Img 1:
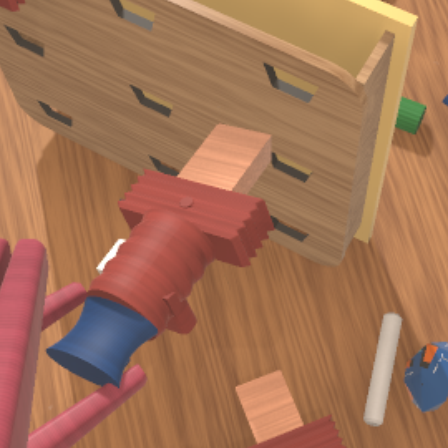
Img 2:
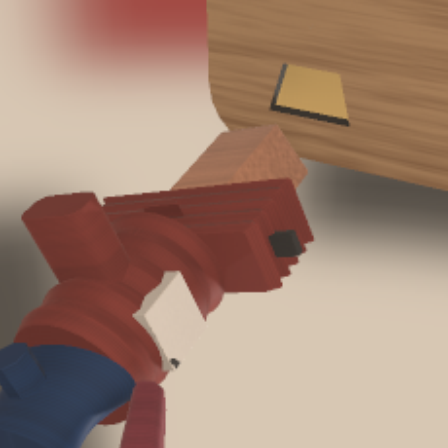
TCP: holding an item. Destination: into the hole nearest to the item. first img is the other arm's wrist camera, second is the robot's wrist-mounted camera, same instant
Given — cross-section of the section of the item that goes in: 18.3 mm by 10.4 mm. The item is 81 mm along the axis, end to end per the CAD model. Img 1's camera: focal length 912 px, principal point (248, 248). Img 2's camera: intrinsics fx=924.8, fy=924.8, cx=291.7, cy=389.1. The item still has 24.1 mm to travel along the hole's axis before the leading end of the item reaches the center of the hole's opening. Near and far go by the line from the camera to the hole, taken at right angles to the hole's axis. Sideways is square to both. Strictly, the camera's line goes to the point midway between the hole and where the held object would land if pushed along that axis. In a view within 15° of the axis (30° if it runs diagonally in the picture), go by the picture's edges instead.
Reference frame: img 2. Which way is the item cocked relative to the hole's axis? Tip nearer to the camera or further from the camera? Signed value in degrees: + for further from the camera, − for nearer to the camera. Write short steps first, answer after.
Tip at (259, 151)
50 mm back along its center line: (124, 315)
If it were straight, that would be at (116, 278)
The difference has a component of 21.7 px further from the camera
At about 4.42 px/mm, that's 21.7 / 4.42 = 4.9 mm
Its back end leans asin(4.9 / 50) = 6° that way, so its tip points nearer to the camera
Answer: -6
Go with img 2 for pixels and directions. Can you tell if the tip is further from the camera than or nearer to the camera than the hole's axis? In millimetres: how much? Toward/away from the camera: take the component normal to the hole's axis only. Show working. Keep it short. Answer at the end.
Img 2: tip at (259, 151), hole at (309, 93)
Img 1: tip at (249, 141), hole at (290, 84)
Let g be the gap along the axis, d the offset away from img 2's camera, and s the offset downward in img 2
s ≈ 1.9 mm
In img 2 it looks 13.9 mm out along the axis: 0.51 g + 0.86 d - 0.01 s = 13.9
In img 1 it looks 19.5 mm out along the axis: 0.87 g - 0.45 d - 0.21 s = 19.5
Solving: g = 23.9 mm, d = 2.0 mm
Answer: 2.0 mm further
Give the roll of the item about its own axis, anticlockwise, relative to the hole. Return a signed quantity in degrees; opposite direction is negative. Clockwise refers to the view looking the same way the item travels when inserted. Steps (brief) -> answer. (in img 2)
Across its tip, its midline runs from (250, 127) to (268, 173)
Matched to the hole, that would run from (258, 128) to (261, 173)
So it's rolled about 20° anticlockwise
Answer: 20
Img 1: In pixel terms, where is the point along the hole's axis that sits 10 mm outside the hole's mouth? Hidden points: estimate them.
(273, 110)
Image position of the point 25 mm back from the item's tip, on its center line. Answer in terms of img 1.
(203, 204)
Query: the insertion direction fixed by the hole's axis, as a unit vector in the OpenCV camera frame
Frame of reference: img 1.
[0.50, -0.80, 0.34]
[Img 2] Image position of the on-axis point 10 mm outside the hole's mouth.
(290, 111)
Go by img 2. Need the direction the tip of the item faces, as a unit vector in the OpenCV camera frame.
[0.40, -0.67, 0.62]
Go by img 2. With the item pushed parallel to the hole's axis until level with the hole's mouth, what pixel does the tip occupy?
(309, 106)
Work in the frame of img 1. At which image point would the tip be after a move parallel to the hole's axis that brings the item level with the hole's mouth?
(290, 79)
